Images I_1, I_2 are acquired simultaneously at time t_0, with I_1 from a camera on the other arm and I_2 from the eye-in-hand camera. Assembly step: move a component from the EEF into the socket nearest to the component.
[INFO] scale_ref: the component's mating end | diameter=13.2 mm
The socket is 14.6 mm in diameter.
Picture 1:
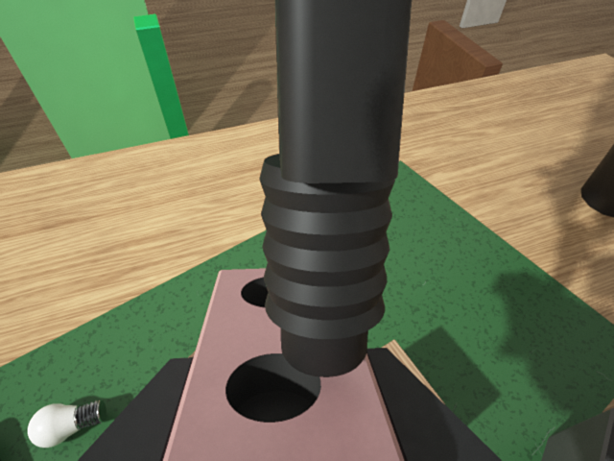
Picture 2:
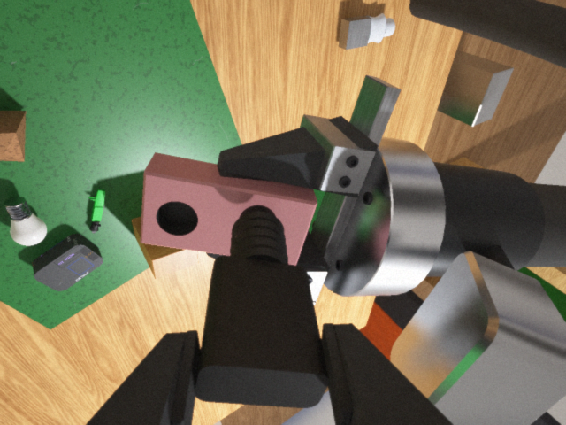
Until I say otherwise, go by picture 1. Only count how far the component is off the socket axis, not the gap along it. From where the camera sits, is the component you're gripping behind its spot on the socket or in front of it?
Behind
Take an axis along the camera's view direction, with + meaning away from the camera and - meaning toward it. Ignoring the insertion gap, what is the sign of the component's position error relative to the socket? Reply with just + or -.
+
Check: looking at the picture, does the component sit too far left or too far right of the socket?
Too far right
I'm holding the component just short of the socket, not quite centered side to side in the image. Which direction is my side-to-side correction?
Leftward.
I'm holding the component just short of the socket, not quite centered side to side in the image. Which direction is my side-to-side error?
Rightward.
